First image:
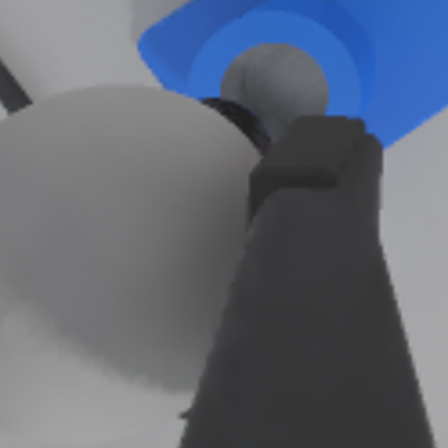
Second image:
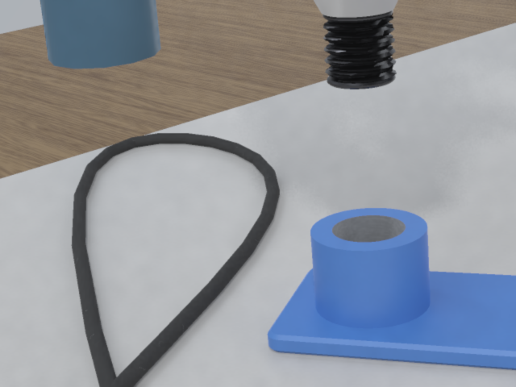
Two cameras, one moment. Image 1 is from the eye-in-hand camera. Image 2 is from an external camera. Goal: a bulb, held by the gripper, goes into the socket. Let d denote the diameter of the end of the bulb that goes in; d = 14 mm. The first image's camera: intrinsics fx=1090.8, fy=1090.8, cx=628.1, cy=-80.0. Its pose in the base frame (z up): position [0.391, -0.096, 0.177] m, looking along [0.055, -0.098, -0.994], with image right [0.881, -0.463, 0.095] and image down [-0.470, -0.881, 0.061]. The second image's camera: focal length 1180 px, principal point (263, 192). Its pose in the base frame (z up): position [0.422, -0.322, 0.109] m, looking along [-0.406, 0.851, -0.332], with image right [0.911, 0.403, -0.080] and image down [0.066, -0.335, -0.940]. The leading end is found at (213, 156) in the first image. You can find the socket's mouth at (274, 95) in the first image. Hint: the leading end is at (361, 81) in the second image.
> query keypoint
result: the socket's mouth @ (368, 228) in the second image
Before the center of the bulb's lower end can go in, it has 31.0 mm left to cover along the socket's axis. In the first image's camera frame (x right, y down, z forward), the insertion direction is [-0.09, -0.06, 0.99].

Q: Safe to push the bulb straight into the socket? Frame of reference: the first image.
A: Yes. It's lined up and straight, so guide it straight in.
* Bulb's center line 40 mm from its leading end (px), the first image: (63, 298)
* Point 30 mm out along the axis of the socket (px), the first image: (214, 153)
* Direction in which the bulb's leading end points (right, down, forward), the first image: [-0.09, -0.06, 0.99]
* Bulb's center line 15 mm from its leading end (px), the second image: (357, 4)
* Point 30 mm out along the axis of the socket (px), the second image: (360, 86)
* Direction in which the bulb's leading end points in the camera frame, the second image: [0.08, 0.94, 0.33]
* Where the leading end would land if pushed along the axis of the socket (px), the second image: (369, 228)
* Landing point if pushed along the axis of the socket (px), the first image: (275, 95)
